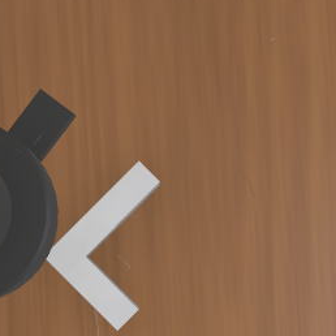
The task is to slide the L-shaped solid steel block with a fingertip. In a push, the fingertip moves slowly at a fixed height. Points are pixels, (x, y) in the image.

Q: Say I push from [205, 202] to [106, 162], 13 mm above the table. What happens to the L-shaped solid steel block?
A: It slides, and turns counterclockwise by about 30° (seen from above).
